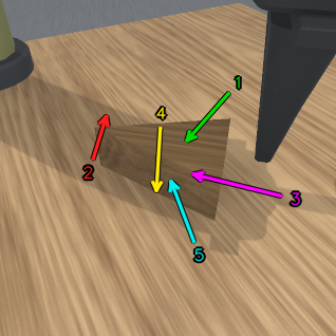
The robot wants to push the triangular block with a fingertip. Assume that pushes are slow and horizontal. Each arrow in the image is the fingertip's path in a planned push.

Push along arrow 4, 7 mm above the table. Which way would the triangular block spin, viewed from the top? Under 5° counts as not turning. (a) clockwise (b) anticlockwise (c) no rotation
b
